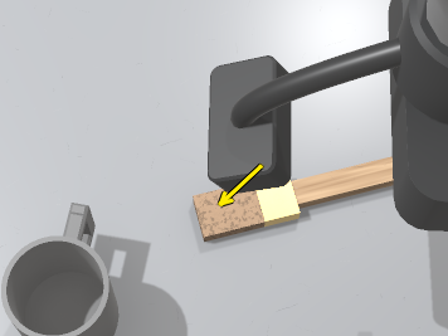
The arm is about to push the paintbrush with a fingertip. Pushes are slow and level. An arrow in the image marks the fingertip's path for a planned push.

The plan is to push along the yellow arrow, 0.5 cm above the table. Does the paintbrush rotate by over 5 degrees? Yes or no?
Yes
